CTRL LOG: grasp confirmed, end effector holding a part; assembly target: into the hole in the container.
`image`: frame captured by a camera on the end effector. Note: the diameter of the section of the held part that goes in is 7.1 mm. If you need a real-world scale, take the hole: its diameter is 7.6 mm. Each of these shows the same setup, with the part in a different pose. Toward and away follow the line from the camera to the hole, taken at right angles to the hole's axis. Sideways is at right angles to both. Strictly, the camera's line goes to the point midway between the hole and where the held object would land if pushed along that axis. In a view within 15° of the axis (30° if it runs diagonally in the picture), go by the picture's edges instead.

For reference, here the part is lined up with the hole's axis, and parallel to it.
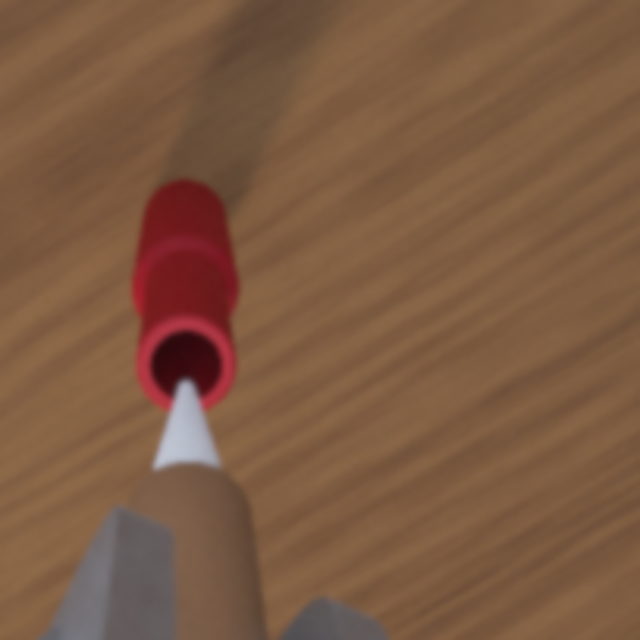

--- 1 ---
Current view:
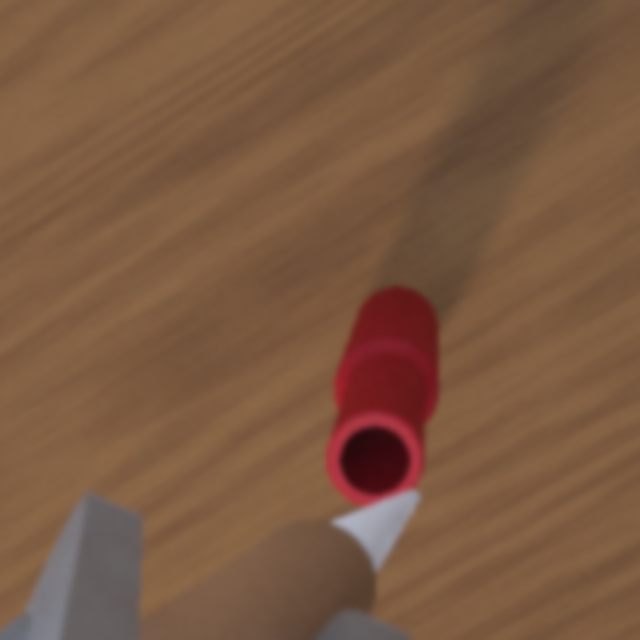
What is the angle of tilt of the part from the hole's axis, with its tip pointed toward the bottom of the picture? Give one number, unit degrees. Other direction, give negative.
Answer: +4
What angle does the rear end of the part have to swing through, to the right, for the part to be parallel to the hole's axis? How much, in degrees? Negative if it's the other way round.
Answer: +8

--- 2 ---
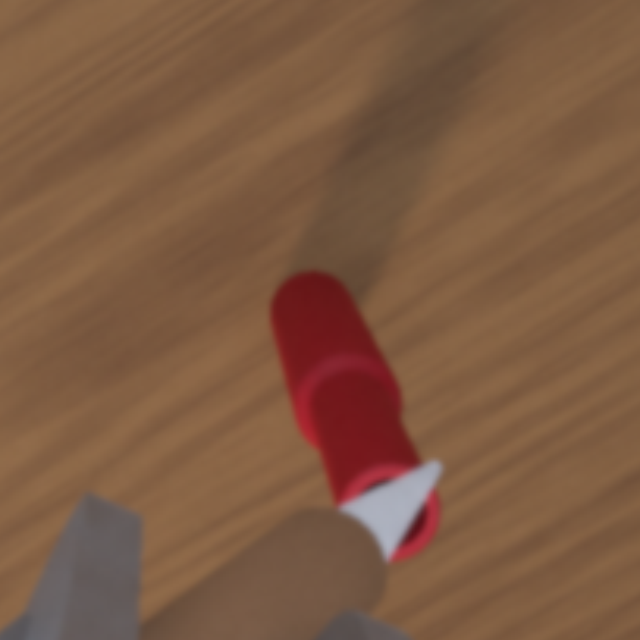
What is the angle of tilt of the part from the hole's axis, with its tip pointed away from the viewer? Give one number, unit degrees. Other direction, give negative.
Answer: +12
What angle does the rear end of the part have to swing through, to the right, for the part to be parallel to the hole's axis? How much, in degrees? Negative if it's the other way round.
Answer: +14

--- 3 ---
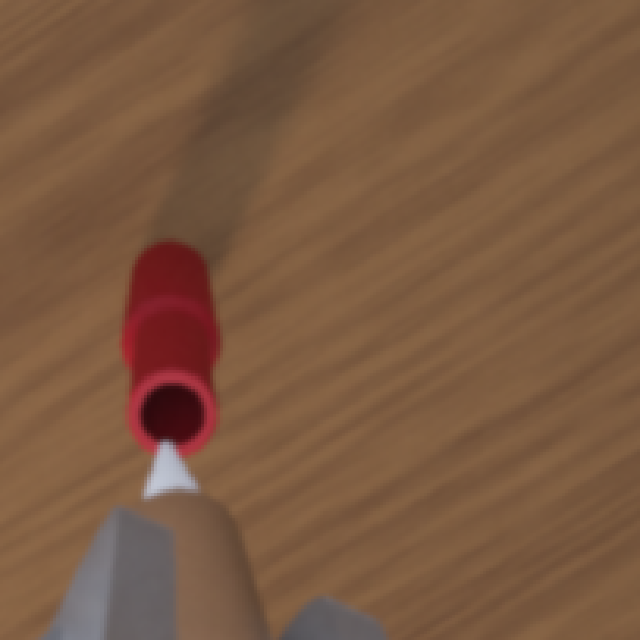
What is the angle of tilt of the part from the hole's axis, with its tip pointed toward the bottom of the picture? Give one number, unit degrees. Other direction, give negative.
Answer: +3
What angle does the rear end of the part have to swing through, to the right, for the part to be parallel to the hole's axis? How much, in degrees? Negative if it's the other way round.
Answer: -1

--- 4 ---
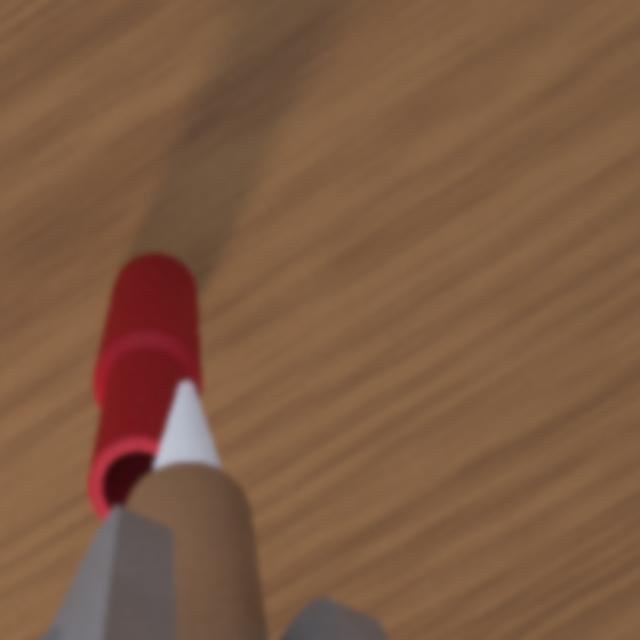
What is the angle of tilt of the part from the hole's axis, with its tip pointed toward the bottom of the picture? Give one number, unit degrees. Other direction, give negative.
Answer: 0
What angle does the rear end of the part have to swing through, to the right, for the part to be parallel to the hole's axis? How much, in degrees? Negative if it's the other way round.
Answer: 0

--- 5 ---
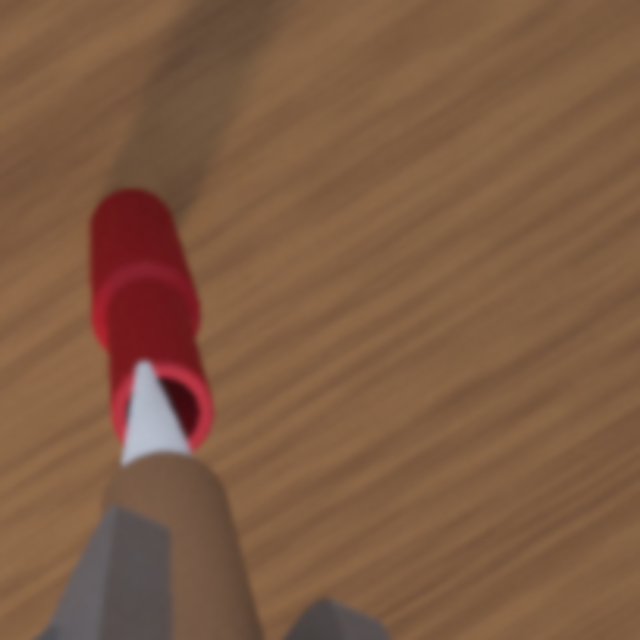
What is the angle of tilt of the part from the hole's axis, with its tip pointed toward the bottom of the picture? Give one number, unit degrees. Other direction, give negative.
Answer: 0
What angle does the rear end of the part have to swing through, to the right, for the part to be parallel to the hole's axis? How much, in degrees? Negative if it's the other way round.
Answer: 0

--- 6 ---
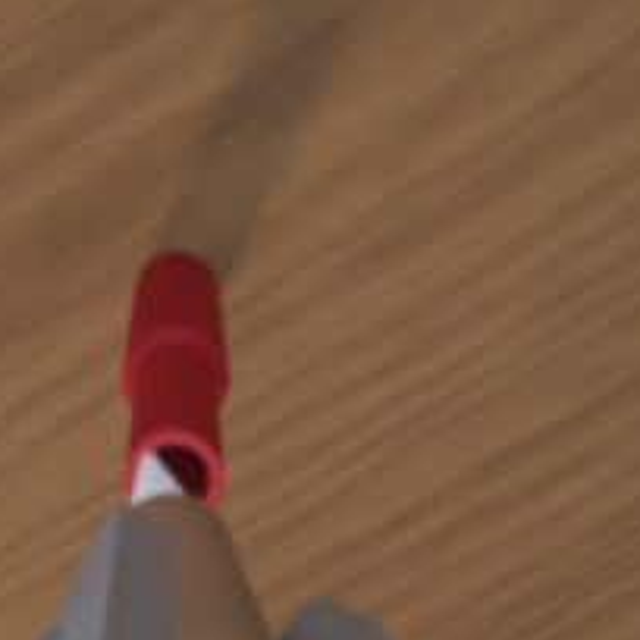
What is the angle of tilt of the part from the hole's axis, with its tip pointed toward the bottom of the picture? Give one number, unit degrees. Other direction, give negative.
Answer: +6
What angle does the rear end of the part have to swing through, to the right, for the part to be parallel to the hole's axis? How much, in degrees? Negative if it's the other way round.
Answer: -3

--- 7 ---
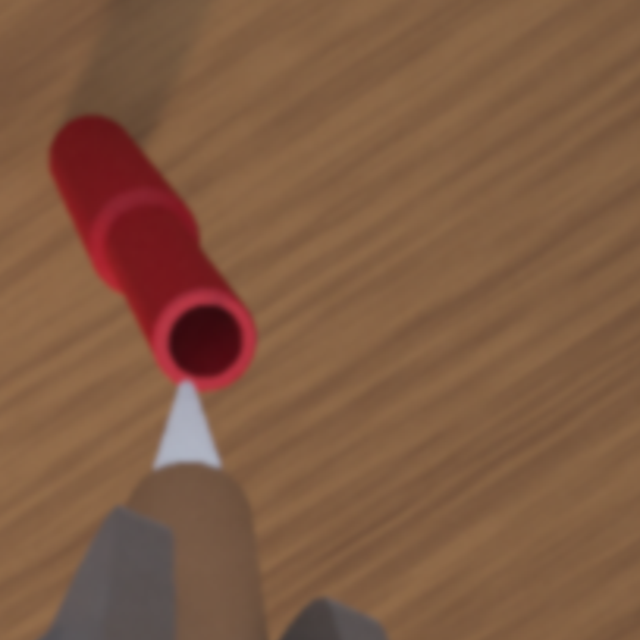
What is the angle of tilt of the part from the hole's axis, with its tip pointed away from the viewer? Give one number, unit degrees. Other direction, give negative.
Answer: +7
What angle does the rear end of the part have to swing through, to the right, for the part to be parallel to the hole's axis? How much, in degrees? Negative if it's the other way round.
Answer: +5
